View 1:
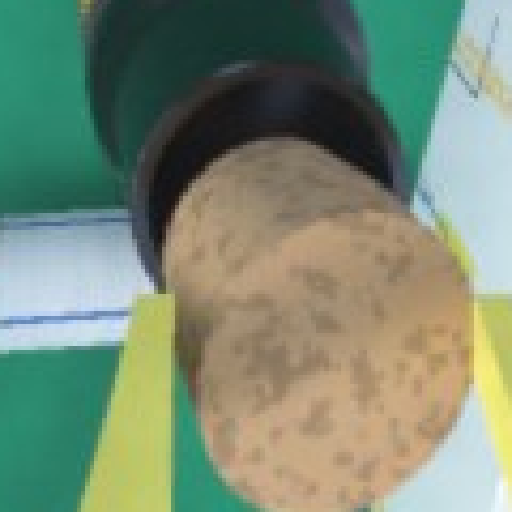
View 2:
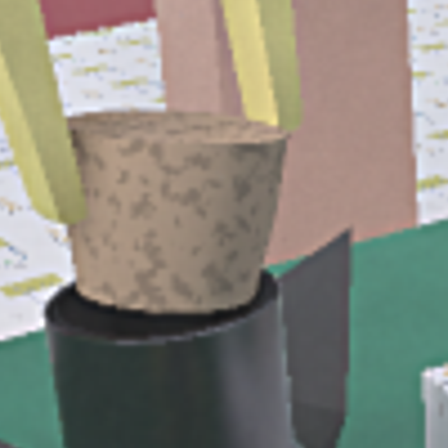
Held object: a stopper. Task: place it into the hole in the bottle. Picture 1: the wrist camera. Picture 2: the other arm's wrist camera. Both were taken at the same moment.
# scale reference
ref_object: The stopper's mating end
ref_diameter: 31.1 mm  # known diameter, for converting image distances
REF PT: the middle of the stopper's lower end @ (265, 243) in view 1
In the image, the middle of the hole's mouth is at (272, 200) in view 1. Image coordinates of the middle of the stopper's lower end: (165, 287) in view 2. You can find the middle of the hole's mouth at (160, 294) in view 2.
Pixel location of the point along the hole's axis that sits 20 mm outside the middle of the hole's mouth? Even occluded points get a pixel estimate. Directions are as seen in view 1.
(304, 295)

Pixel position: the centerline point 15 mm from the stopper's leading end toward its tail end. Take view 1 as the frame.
(311, 314)

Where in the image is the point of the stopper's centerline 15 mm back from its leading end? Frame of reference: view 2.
(170, 187)

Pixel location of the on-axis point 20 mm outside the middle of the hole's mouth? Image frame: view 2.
(146, 167)

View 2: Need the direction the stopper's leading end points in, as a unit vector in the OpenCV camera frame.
[-0.08, 0.94, 0.32]

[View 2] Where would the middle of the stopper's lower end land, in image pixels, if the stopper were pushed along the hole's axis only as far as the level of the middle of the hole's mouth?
(167, 303)

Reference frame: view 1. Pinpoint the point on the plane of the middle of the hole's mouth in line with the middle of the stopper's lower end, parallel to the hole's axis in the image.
(262, 232)

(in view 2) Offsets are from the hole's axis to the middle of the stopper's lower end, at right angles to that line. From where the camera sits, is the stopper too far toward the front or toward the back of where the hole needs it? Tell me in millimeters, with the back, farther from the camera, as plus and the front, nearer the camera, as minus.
-4.1 mm

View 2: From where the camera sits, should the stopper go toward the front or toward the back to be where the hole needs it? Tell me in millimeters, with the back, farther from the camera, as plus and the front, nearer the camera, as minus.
+4.1 mm

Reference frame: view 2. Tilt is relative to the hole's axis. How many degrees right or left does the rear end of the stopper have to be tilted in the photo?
9° left.

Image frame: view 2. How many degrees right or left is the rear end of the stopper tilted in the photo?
9° right.

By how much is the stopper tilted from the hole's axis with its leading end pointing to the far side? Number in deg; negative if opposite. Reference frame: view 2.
-5
